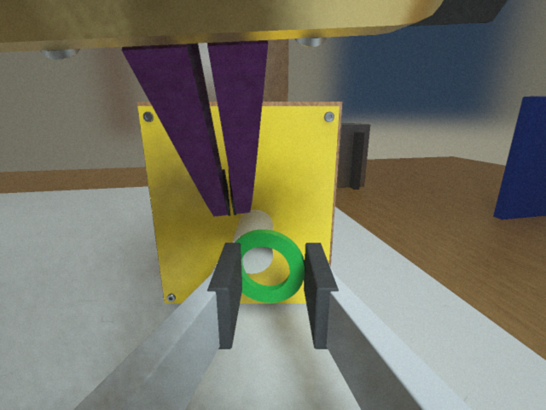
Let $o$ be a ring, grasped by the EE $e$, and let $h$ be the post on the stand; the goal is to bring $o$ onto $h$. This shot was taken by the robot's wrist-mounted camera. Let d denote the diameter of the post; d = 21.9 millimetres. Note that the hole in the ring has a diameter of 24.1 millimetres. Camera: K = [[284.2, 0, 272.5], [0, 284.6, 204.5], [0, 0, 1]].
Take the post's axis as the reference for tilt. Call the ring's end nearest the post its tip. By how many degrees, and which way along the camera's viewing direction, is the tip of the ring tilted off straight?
2° toward the camera
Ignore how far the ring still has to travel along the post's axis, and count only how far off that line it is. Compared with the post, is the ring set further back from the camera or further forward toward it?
Further back
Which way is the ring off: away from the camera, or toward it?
away
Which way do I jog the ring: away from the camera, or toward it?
toward
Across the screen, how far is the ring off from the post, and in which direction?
8 mm to the right
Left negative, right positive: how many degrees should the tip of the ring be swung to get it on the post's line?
-11°
